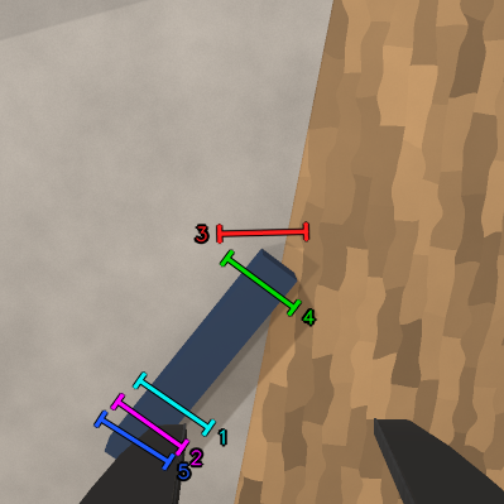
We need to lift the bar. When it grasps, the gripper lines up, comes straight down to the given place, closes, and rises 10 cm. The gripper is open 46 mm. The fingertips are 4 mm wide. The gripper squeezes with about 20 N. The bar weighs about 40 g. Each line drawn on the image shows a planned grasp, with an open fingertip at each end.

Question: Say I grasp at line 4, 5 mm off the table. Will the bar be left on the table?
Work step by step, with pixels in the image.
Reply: Open fingertips: (227, 258) and (294, 307)
Way in: clear.
The fingers overlap it by 9 mm from their tips.
Width at the pads: 22 mm
Once gripped, the pads press on it head-on.
Weight: about 40 g
Center of mass: (198, 362), 57 mm horizontally from the middle of where it's gripped
The pads can hold that.
Answer: No.
